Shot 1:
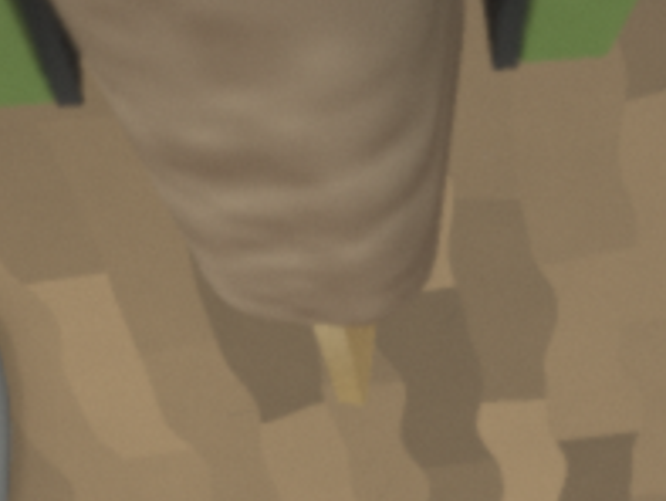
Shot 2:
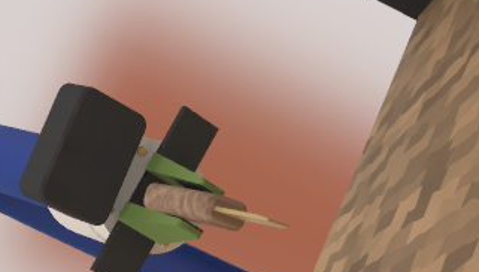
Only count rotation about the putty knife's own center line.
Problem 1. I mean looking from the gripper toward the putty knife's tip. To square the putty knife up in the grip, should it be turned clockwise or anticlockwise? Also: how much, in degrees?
13° anticlockwise

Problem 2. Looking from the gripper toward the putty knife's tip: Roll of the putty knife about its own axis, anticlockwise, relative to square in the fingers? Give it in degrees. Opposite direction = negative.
-13

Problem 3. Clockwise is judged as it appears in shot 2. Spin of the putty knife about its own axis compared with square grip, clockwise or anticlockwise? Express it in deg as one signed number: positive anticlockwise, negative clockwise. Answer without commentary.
+13

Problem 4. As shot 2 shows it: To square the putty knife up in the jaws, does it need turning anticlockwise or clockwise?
clockwise
